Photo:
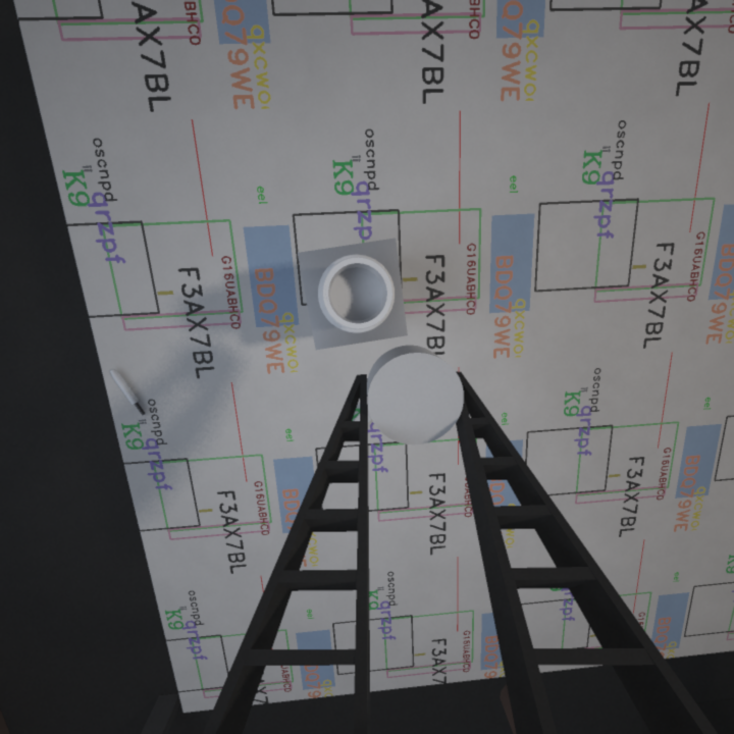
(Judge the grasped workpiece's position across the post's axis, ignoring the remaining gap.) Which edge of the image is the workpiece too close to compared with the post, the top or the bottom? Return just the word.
bottom
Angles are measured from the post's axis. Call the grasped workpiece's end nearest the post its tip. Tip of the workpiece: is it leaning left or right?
Right.
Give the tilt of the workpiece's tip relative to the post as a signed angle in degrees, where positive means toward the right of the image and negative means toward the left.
+3°
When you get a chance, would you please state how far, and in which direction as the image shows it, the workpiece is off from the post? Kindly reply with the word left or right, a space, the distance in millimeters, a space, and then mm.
right 21 mm
